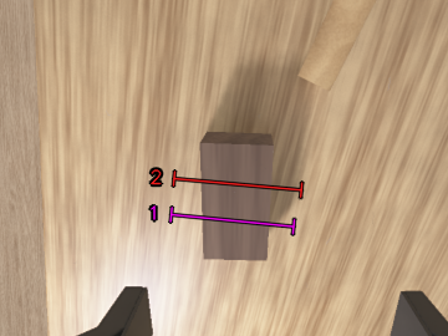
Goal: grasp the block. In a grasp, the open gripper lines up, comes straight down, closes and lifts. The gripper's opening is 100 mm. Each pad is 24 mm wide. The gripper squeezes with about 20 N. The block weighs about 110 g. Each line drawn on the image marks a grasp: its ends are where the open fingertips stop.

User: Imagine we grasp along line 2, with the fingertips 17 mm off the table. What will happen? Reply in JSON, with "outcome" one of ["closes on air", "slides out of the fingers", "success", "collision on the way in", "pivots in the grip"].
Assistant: {"outcome": "success"}
